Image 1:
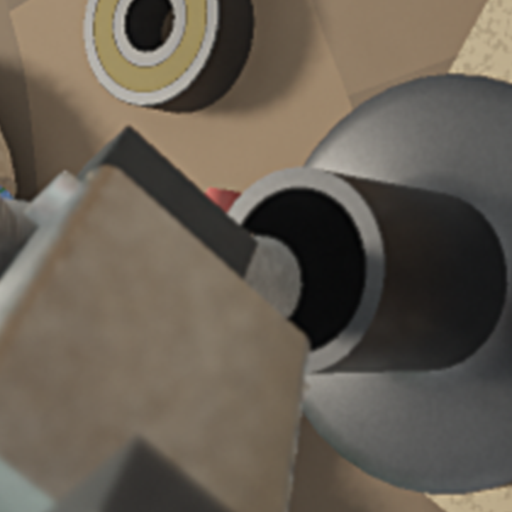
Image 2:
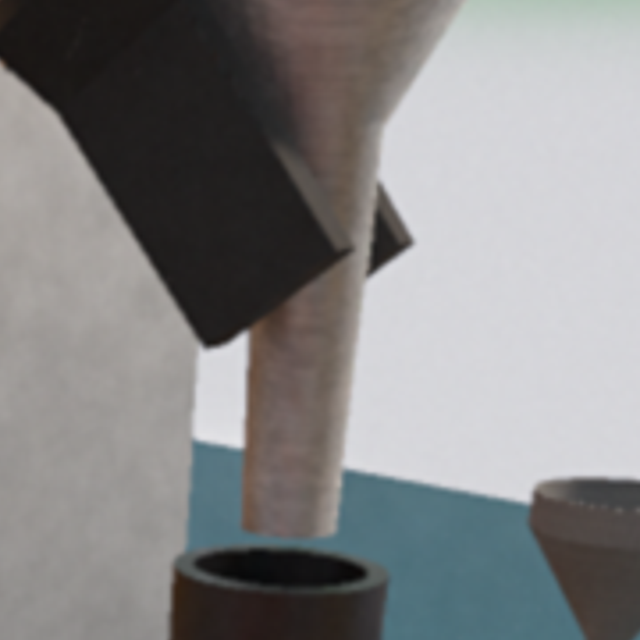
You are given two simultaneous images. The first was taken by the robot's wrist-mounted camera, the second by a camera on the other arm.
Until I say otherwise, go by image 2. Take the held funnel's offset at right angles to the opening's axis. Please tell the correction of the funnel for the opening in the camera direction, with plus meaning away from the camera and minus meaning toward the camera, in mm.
-2.7 mm
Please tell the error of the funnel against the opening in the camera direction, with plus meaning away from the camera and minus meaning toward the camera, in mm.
+2.7 mm
